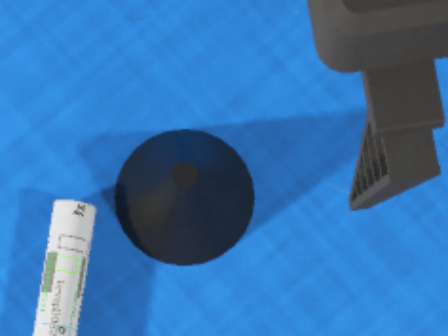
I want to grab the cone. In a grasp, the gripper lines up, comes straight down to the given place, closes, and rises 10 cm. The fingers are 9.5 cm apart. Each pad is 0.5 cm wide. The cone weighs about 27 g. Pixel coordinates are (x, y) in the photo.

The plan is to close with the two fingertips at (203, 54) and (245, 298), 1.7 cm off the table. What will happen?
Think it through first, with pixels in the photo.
Way in: clear.
The fingers overlap it by 0.4 cm from their tips.
They only catch its edge, so the first finger pushes it aside.
Answer: A finger catches its edge, and pushes it aside.
